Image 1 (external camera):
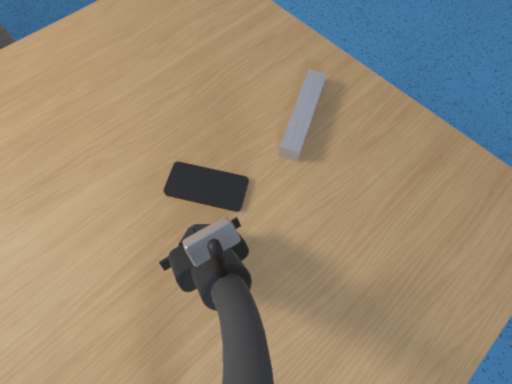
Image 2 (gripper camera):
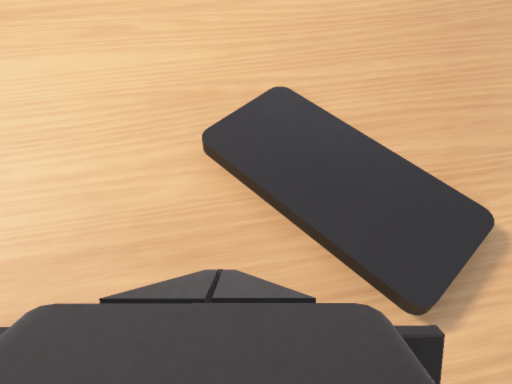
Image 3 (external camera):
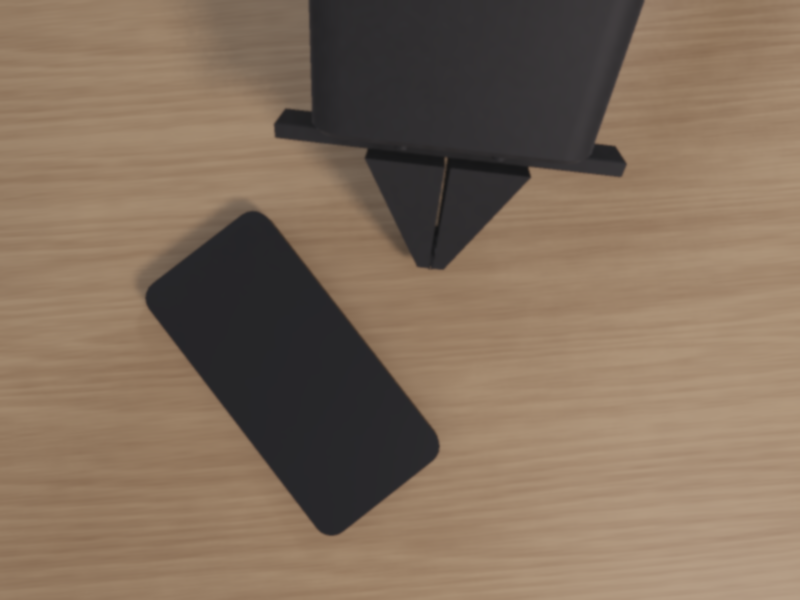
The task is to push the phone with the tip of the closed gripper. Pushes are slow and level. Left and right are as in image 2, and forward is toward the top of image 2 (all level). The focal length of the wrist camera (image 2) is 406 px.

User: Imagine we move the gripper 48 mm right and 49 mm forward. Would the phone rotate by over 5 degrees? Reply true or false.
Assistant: false

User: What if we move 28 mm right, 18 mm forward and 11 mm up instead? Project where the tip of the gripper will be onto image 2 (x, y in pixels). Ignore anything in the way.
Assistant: [290, 227]
